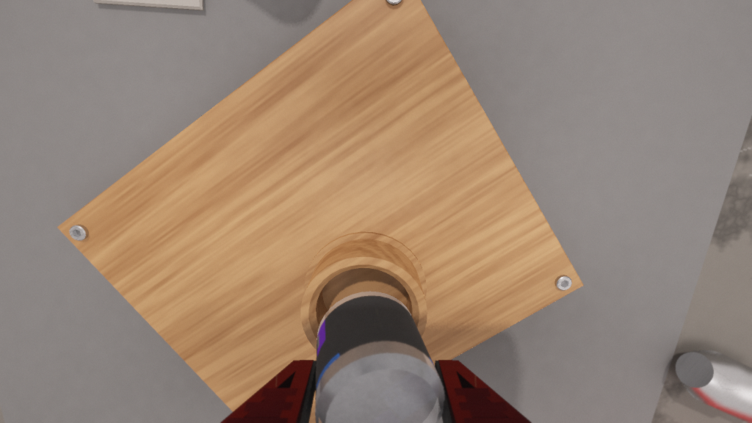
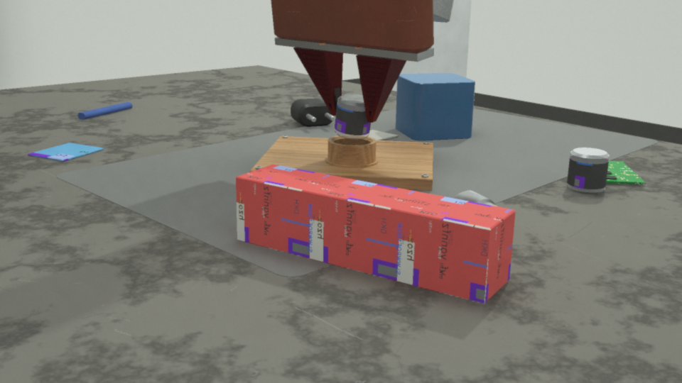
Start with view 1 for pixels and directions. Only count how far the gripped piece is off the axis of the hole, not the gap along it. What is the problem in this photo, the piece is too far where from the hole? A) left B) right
B
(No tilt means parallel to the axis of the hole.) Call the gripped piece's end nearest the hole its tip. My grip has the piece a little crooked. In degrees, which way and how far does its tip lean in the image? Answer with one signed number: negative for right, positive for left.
9°
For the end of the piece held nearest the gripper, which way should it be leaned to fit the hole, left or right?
left
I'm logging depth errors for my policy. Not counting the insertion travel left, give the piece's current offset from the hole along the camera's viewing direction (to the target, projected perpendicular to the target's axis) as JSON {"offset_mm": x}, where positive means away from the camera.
{"offset_mm": 1.8}
